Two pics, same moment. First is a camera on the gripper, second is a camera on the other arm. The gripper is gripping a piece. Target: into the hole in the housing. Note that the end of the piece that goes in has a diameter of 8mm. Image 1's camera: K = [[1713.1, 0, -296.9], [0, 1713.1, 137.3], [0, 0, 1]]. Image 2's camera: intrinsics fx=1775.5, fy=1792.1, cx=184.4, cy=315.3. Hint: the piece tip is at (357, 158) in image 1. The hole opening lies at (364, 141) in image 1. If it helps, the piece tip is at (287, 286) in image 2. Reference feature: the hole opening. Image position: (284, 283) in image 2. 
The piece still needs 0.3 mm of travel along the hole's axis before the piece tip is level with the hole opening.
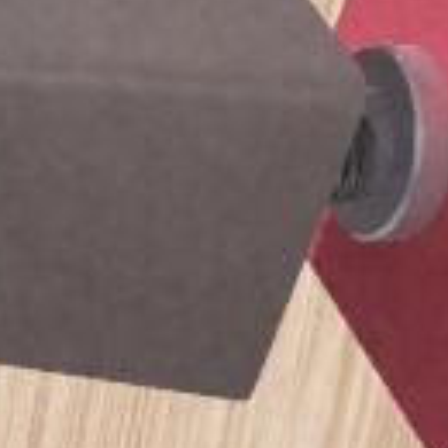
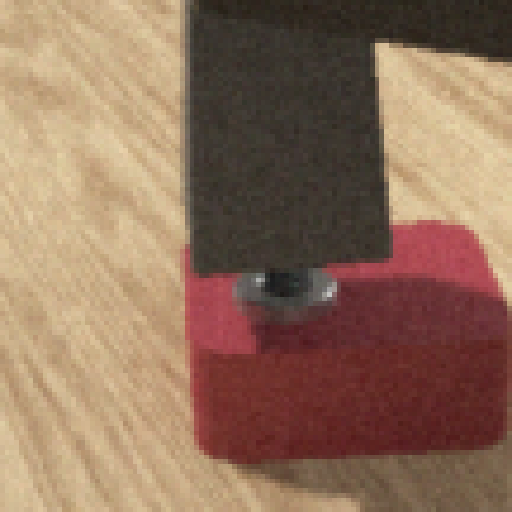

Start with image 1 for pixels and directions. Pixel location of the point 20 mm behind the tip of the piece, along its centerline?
(137, 140)

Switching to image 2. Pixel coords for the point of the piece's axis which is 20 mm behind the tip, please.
(281, 174)

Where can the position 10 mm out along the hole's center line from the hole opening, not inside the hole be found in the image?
(283, 228)

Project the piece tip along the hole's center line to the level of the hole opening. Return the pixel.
(287, 287)

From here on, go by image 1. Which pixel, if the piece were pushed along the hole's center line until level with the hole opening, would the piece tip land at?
(360, 158)

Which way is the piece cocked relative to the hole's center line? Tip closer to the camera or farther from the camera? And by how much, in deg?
1.1° closer

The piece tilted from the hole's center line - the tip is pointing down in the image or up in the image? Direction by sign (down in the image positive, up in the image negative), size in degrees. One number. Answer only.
+1.5

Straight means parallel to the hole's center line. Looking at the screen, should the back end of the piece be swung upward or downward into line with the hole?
downward
